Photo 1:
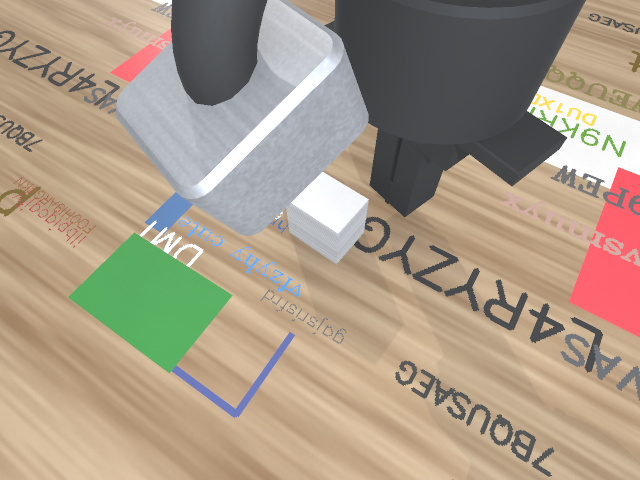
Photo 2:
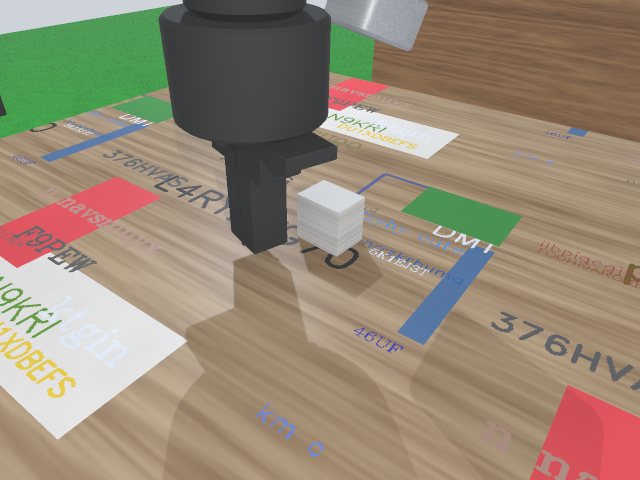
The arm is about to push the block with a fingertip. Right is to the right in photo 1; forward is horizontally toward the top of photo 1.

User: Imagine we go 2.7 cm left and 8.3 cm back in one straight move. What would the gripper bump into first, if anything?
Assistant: The block
